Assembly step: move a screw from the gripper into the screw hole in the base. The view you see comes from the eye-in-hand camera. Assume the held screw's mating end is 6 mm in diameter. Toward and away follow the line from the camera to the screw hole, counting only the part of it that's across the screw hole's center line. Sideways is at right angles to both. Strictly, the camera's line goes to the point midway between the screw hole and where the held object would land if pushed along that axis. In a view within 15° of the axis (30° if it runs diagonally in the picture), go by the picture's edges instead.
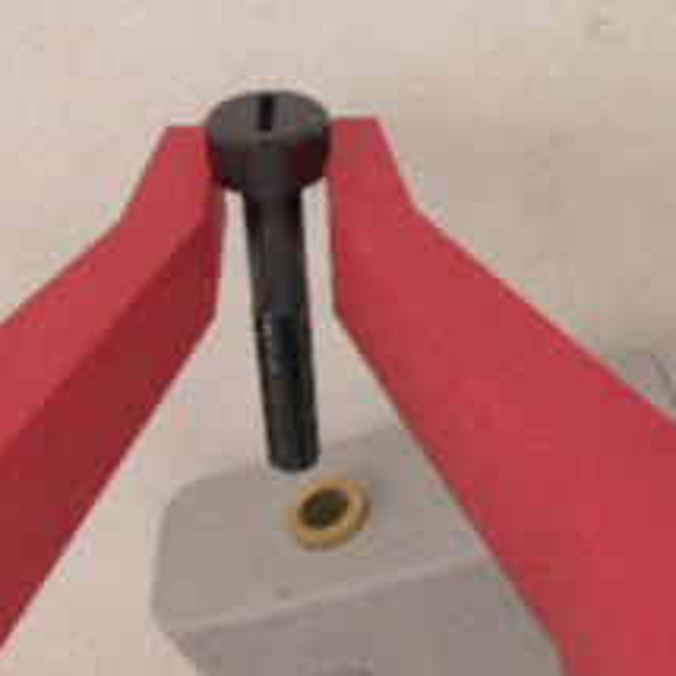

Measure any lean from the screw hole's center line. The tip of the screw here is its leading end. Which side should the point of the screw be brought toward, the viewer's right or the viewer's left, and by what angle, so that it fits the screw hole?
The viewer's right, 18°
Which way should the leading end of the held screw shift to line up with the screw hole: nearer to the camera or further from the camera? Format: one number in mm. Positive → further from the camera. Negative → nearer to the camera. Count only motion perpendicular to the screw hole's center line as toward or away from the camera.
-1.0
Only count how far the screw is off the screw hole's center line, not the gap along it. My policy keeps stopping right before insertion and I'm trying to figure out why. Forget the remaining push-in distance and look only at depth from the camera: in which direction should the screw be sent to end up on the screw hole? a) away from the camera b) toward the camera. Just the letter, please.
b
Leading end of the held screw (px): x=294, y=456
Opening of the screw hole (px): x=323, y=508
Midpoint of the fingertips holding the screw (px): x=273, y=167
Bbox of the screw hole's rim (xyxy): [297, 487, 350, 529]
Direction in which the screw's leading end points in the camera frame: [0.03, 0.92, 0.40]
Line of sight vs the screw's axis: 46°
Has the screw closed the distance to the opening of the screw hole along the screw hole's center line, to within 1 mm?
No
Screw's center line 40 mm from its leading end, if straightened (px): x=125, y=160
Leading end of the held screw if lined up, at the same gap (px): x=295, y=462
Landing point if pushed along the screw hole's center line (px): x=321, y=502
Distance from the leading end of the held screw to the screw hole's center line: 1.0 mm
